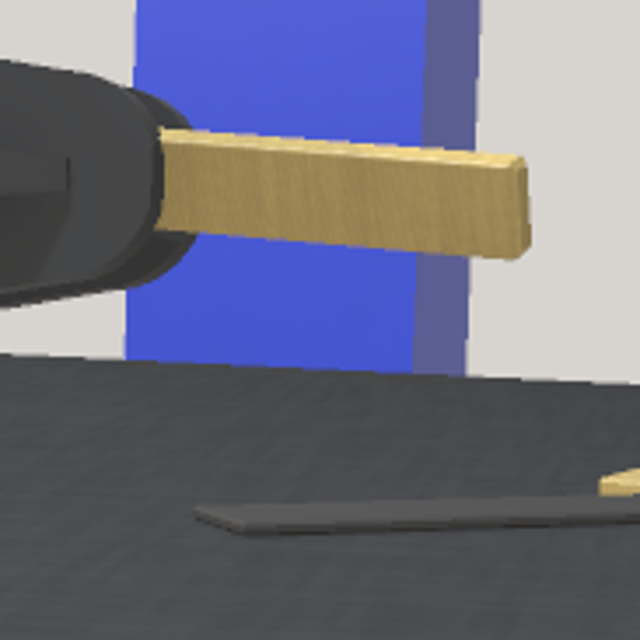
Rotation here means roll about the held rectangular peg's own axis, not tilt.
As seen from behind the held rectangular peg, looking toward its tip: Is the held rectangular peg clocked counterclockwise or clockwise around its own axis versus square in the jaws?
clockwise

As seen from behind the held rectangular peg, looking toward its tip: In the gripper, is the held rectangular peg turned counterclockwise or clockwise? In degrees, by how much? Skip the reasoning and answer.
clockwise, 25 deg

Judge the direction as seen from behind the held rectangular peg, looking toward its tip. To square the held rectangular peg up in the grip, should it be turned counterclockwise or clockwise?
counterclockwise
